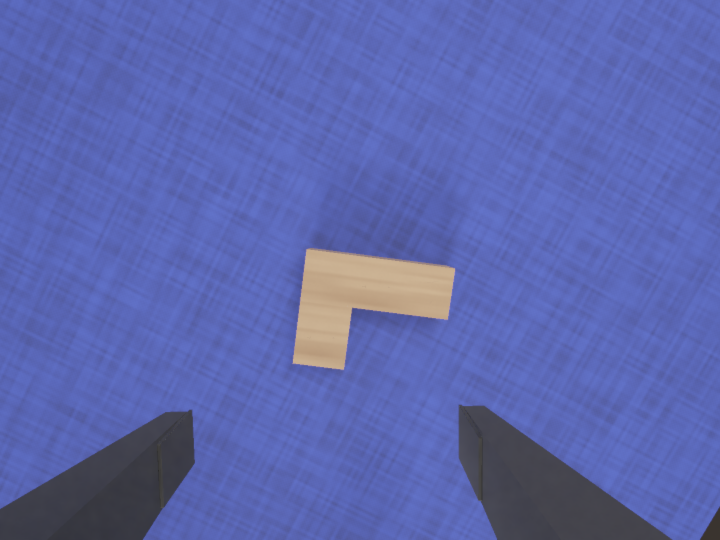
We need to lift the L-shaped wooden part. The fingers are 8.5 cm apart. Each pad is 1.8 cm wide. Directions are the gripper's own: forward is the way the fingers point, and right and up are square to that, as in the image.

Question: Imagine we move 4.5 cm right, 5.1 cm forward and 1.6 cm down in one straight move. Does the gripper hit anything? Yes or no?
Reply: No
